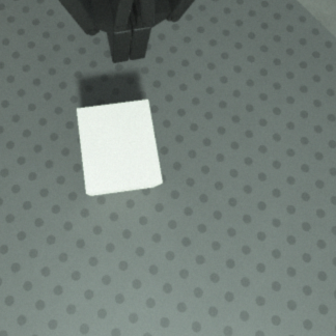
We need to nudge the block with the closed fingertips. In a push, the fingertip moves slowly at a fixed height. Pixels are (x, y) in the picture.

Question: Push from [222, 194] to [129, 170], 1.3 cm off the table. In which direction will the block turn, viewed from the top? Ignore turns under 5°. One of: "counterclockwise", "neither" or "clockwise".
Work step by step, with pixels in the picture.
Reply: In the picture, it goes mostly left.
The center of mass is at [117, 150].
The push's line passes below the center of mass.
Pushing left, below the center of mass, turns it clockwise.
Answer: clockwise
